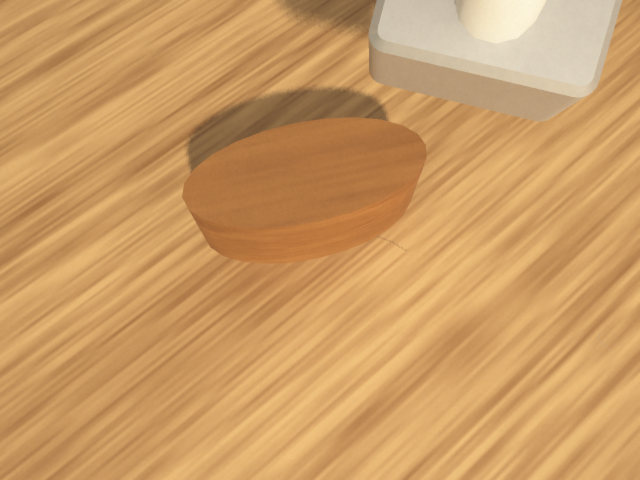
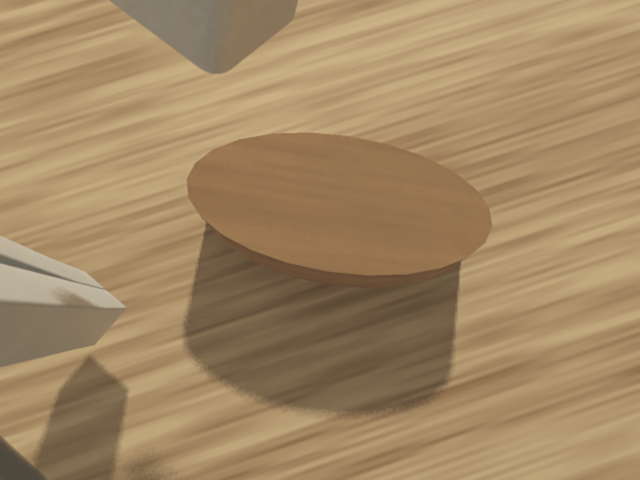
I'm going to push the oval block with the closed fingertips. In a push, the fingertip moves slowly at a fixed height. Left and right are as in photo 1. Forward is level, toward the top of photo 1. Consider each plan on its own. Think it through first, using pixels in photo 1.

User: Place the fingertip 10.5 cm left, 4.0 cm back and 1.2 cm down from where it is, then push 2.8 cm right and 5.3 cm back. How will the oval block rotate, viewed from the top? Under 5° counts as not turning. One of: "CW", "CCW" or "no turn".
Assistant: Center of mass: [307, 194]
Path: [177, 175] to [243, 309]
Looking along the push, its line passes 3.9 cm right of the center of mass.
Pushing on the right turns it counterclockwise.
Answer: CCW

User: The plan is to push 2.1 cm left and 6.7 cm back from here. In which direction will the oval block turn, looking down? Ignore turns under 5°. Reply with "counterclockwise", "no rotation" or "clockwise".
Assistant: Center of mass: [307, 194]
Path: [448, 68] to [405, 227]
Looking along the push, its line passes 3.7 cm left of the center of mass.
Pushing on the left turns it clockwise.
Answer: clockwise

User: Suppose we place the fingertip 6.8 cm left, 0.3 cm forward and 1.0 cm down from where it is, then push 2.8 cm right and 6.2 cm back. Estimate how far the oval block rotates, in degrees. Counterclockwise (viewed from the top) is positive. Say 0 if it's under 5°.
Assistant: Center of mass: [307, 194]
Path: [277, 79] to [348, 218]
Looking along the push, its line passes 1.1 cm left of the center of mass.
Pushing on the left turns it clockwise.
Answer: -42

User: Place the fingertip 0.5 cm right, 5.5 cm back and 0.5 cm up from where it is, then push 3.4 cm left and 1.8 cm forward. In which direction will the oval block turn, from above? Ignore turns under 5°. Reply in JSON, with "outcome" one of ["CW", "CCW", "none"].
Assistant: Center of mass: [307, 194]
Path: [478, 189] to [378, 145]
Looking along the push, its line passes 2.5 cm right of the center of mass.
Pushing on the right turns it counterclockwise.
Answer: {"outcome": "CCW"}

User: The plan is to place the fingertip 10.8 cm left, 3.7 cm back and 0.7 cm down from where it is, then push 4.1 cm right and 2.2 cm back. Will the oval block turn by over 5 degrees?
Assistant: Center of mass: [307, 194]
Path: [167, 162] to [272, 216]
Looking along the push, its line passes 1.3 cm right of the center of mass.
Pushing on the right turns it counterclockwise.
Answer: Yes.
